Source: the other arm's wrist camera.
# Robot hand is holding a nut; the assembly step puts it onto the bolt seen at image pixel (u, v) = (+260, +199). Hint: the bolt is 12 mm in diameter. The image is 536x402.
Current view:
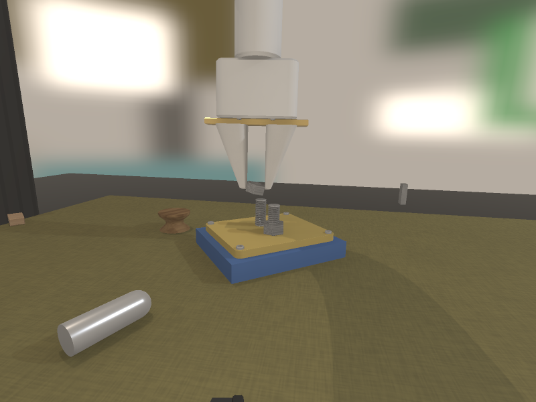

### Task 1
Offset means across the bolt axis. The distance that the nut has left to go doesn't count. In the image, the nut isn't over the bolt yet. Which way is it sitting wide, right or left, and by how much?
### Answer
Left, 7 mm

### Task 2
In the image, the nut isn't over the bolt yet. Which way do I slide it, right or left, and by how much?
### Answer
Right, 7 mm

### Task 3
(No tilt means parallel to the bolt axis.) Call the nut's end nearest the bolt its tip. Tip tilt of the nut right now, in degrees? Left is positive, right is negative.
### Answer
+13.6°
